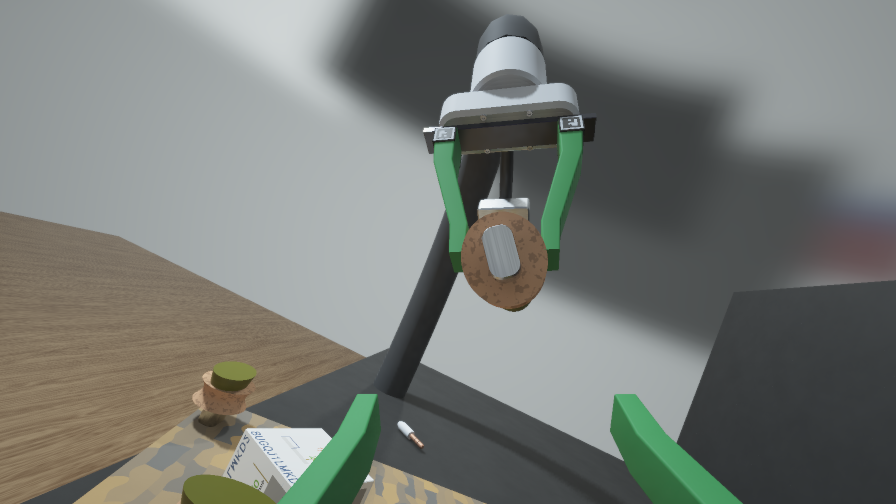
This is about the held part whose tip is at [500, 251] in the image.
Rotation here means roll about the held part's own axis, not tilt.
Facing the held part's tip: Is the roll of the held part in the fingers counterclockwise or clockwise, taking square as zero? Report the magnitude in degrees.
counterclockwise, 13°
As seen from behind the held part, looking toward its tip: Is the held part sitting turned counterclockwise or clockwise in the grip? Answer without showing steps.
clockwise
